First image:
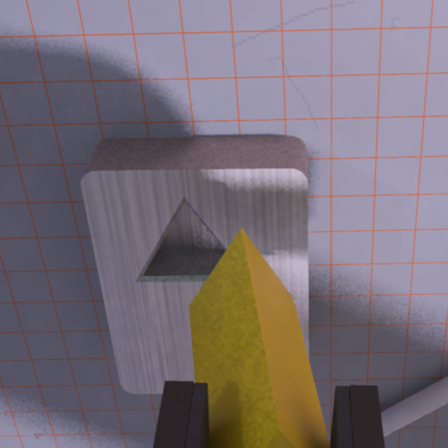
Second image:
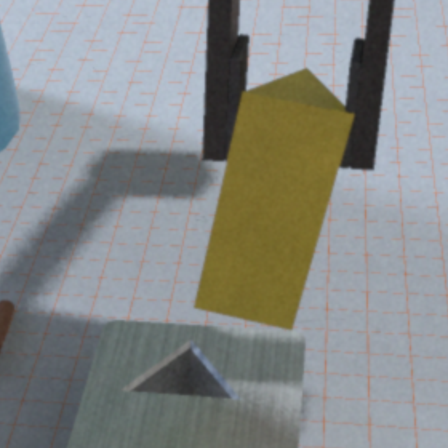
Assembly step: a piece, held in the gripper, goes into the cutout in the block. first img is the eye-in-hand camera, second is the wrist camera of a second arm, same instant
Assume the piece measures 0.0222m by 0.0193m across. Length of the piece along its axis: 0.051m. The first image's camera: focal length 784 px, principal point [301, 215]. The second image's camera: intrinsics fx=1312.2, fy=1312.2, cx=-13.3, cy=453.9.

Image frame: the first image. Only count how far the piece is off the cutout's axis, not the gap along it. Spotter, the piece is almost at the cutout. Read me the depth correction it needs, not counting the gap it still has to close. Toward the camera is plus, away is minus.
-8.2 mm

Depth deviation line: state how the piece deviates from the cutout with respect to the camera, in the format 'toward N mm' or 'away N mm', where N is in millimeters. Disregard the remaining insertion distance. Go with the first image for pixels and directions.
toward 8.2 mm

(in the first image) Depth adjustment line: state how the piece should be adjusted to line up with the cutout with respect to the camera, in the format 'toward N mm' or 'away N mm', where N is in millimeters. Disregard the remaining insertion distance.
away 8.2 mm

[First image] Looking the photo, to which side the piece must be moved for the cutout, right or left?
Left

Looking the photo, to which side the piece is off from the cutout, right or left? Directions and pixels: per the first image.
Right

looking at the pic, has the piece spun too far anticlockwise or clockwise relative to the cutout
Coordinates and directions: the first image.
clockwise

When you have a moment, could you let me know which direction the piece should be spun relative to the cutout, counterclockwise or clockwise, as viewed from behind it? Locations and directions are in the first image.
Counterclockwise

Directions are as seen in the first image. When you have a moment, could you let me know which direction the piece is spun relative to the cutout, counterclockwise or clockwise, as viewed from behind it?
Clockwise

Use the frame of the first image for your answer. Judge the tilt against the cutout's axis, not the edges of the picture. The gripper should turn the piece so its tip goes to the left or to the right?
So the tip goes to the right.

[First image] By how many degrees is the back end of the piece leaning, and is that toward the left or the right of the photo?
9°, toward the right.

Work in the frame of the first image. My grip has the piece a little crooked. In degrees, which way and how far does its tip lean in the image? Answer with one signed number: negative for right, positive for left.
9°
